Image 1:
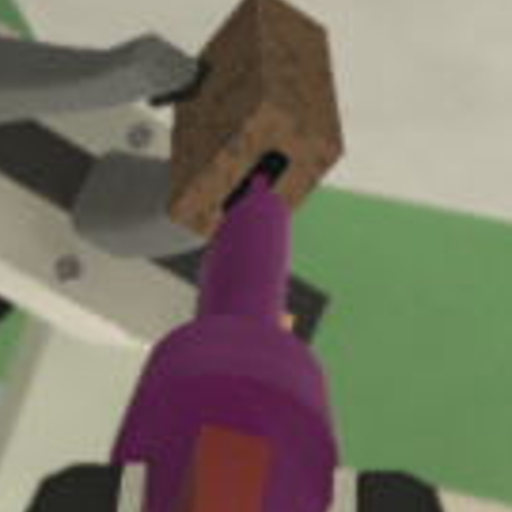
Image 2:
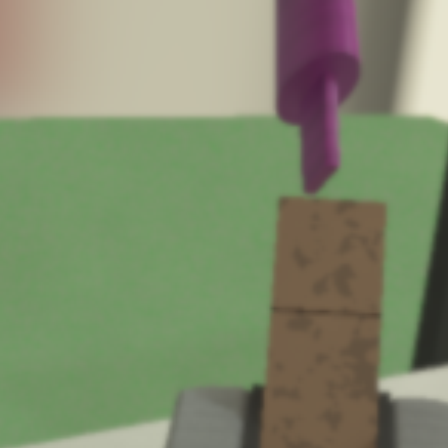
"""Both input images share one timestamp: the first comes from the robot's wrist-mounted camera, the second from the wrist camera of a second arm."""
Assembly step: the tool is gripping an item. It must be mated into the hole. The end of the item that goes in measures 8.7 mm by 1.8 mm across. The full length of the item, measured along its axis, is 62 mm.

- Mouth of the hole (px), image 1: (255, 185)
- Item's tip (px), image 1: (250, 207)
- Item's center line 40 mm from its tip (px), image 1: (222, 454)
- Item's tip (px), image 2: (321, 180)
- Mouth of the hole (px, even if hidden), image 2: (330, 232)
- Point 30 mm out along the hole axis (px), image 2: (344, 4)
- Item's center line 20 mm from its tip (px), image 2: (314, 29)
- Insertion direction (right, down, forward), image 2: [-0.05, 0.95, -0.30]
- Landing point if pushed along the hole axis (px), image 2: (317, 235)
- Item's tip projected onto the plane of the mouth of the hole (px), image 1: (249, 172)
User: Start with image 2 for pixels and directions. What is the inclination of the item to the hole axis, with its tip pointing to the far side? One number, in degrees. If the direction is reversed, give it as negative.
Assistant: 0
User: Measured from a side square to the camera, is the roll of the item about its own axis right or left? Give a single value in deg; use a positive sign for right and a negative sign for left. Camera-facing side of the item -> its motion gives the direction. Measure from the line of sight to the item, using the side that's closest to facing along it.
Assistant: +22
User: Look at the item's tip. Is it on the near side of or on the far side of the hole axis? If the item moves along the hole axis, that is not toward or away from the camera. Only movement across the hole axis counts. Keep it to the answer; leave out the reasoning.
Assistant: Far side
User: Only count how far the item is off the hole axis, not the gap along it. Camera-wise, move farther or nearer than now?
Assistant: Nearer
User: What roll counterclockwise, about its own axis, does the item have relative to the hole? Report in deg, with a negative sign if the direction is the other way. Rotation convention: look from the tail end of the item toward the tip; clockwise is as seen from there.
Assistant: +20
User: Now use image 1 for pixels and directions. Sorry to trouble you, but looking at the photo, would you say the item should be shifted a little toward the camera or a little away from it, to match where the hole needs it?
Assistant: away
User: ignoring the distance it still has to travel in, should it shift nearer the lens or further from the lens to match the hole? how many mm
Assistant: further from the lens, 1.7 mm
